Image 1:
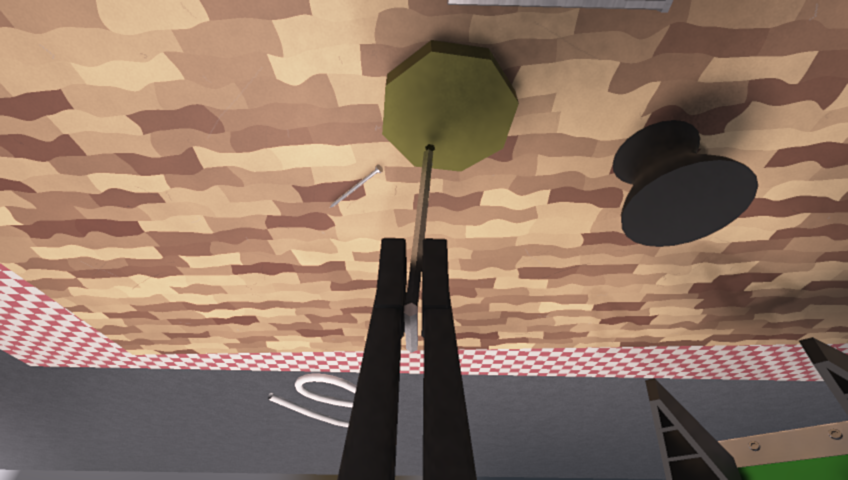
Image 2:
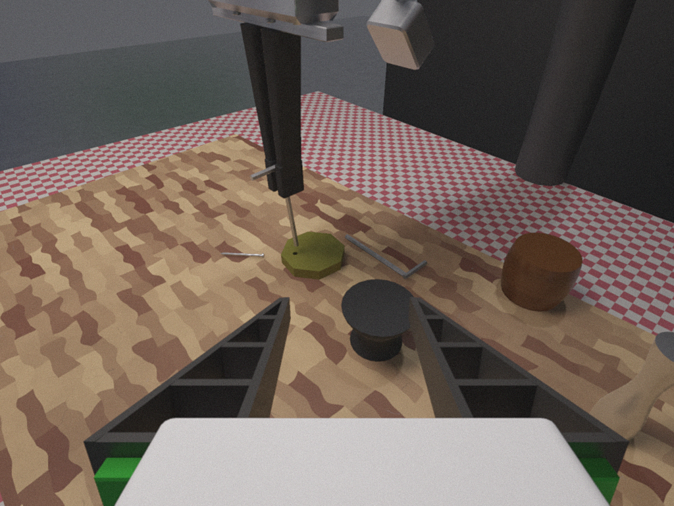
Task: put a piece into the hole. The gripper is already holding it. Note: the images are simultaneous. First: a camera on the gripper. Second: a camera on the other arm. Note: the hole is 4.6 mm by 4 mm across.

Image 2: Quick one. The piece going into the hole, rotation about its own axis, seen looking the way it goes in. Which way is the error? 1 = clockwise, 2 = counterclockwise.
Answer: 1

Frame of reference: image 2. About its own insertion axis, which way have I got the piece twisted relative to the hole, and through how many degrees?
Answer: Clockwise, through 15 degrees.

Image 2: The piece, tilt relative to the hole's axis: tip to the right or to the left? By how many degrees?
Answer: Right, 4°

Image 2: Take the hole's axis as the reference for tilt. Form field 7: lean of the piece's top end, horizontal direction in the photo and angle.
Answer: Left, 4°

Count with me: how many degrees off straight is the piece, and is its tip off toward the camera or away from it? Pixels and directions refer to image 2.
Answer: 2 degrees, toward the camera.

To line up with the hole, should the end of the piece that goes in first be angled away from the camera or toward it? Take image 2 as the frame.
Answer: away

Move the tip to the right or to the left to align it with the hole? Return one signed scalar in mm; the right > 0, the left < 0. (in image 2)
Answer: -1.7

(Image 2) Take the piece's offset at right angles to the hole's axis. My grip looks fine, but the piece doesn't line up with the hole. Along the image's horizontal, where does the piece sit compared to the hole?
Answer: To the right of it.

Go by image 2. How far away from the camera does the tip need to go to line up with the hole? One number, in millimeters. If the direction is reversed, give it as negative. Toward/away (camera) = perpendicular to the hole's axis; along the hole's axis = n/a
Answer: -2.0

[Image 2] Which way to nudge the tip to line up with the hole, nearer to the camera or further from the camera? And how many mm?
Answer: Nearer, 2.0 mm
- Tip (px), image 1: [428, 153]
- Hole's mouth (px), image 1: [430, 148]
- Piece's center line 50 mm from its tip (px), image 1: [417, 254]
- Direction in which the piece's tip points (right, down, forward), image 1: [0.08, -0.79, 0.61]
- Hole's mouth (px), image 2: [295, 253]
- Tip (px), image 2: [296, 245]
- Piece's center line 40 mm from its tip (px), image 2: [288, 203]
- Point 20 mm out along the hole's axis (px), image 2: [293, 234]
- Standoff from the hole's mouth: 6.8 mm
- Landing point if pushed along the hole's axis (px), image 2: [297, 251]
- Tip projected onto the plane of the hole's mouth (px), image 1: [428, 143]

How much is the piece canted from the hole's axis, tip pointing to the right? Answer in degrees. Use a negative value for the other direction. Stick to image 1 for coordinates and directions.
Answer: 4

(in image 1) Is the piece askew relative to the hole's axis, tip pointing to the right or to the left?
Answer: Right

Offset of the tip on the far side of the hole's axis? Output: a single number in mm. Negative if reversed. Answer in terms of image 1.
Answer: -2.6

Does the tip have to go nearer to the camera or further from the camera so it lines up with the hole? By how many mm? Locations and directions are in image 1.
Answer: Further, 2.6 mm
